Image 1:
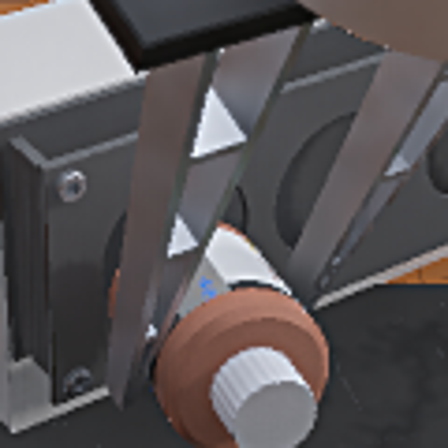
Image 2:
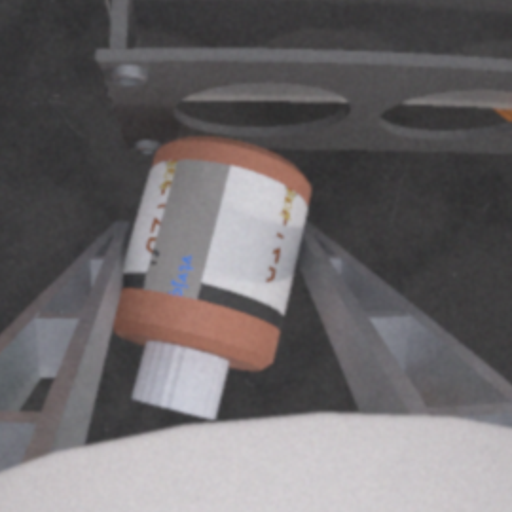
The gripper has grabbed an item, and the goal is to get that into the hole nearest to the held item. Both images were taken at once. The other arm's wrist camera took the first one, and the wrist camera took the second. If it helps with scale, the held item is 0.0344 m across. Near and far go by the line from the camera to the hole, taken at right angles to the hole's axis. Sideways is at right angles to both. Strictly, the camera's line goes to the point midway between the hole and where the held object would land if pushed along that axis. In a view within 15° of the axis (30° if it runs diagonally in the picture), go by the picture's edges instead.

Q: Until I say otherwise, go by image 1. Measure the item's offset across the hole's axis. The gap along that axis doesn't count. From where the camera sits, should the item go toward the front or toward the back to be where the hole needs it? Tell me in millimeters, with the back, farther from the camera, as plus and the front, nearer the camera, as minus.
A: +3 mm
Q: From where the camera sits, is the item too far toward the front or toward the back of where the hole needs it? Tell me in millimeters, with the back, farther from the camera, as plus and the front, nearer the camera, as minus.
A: -3 mm
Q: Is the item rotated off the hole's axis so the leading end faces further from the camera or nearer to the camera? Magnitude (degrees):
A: further, 14.1°
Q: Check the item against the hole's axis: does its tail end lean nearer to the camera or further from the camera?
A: nearer
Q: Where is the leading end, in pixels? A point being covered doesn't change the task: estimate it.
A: (183, 287)
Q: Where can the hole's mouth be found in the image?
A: (176, 245)
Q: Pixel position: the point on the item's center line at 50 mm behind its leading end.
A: (269, 410)
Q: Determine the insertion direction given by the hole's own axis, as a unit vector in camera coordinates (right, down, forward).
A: [-0.60, -0.46, 0.66]
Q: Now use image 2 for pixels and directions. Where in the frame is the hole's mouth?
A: (262, 112)
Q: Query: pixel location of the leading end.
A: (234, 167)
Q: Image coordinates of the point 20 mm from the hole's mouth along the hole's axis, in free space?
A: (264, 202)
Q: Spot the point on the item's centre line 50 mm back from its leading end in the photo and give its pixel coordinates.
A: (176, 395)
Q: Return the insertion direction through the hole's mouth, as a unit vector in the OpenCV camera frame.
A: [0.00, -0.99, 0.14]
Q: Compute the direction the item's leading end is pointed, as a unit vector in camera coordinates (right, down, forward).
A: [0.25, -0.94, 0.25]
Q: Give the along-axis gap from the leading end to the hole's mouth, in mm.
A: 12 mm
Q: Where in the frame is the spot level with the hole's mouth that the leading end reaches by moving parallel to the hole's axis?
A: (233, 114)
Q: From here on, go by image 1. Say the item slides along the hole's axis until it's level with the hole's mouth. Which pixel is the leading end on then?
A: (153, 259)
